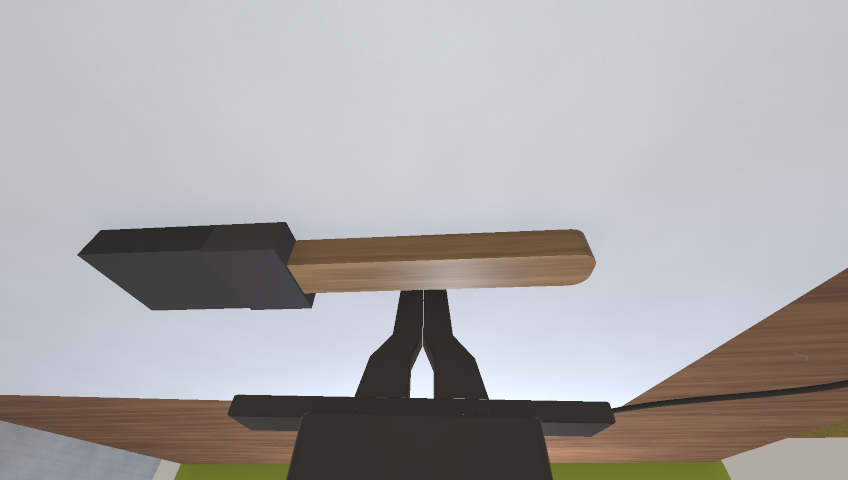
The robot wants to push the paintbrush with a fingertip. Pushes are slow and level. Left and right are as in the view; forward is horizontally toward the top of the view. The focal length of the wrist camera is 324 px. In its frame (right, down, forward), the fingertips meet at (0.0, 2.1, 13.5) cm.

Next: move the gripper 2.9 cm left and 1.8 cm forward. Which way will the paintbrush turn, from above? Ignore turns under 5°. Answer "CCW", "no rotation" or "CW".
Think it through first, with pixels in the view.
The push goes from (423, 290) to (347, 262).
In the view, it goes mostly left.
The center of mass is at (309, 267).
The push's line passes above the center of mass.
Pushing left, above the center of mass, turns it counterclockwise.
Answer: CCW
